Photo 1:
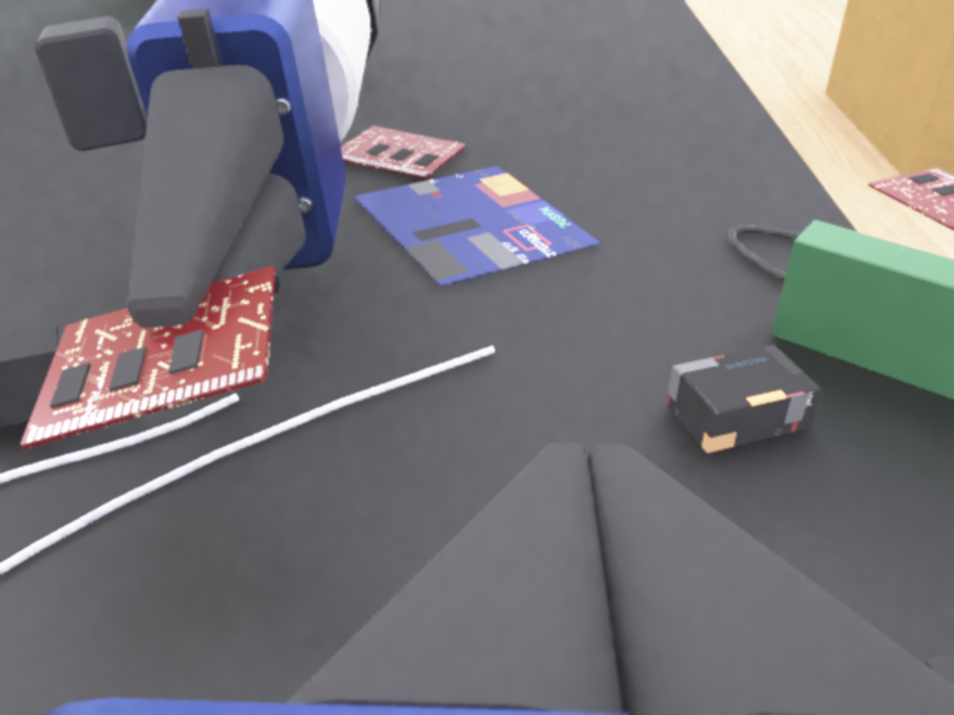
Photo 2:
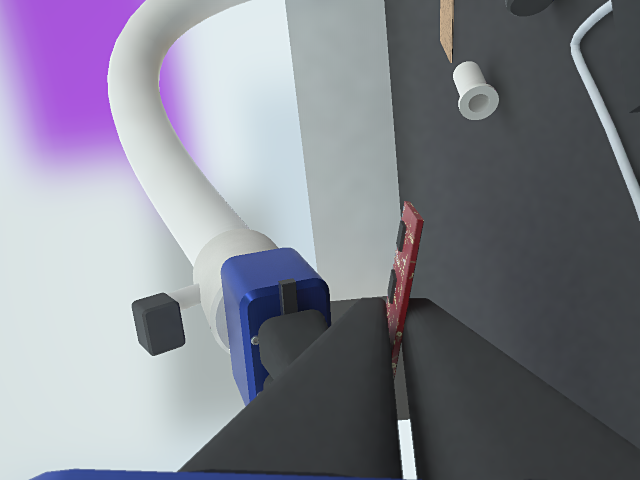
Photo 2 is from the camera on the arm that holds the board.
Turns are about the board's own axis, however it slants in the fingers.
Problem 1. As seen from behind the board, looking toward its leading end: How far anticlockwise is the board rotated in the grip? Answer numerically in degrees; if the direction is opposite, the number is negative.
-10

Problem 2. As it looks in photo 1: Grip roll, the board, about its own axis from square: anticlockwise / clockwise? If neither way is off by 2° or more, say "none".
anticlockwise

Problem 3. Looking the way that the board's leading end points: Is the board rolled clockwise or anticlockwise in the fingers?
clockwise
